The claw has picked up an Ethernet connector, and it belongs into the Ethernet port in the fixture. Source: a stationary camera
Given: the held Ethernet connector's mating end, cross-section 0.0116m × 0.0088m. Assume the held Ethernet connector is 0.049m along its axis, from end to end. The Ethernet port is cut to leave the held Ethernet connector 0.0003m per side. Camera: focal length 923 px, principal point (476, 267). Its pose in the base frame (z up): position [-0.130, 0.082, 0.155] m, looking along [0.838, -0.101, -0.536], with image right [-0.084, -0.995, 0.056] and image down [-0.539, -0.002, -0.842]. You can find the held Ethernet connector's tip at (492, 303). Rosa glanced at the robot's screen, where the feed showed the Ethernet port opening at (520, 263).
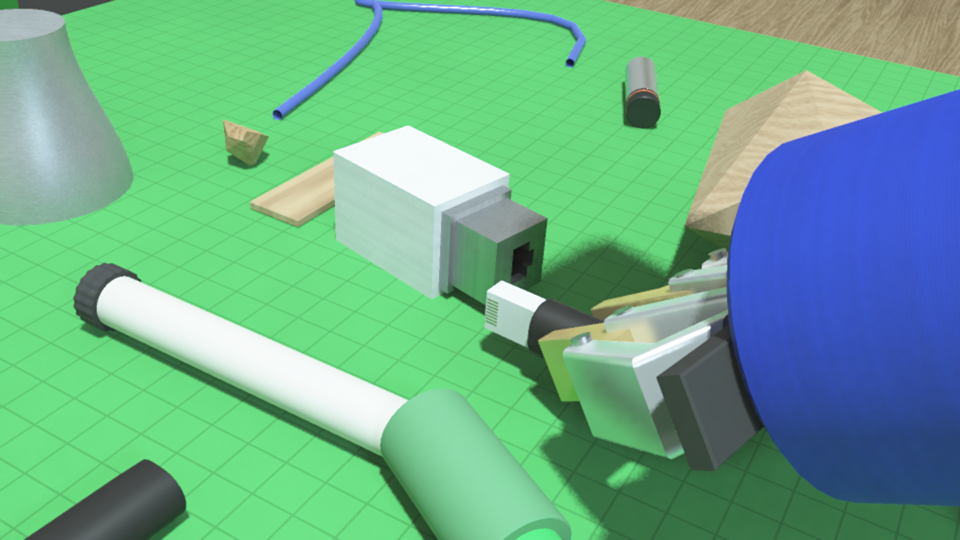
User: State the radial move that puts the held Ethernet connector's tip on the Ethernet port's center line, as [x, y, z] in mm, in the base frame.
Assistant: [13.6, -15.6, 0.0]
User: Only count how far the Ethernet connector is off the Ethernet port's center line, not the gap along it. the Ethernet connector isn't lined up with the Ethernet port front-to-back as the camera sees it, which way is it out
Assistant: forward, toward the camera
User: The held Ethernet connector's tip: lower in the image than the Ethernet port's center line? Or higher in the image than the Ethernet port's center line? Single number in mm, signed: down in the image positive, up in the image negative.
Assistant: +13
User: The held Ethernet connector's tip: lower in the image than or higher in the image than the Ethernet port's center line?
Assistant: Lower
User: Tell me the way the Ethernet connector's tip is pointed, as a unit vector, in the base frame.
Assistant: [0.65, 0.76, -0.01]
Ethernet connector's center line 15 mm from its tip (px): (539, 325)
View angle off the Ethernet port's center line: 57.7°
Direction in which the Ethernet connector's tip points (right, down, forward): [-0.81, -0.35, 0.47]
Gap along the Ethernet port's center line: 9 mm
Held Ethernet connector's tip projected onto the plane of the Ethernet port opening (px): (469, 290)
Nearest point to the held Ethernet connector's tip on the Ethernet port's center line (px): (542, 275)
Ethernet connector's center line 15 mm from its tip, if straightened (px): (534, 329)
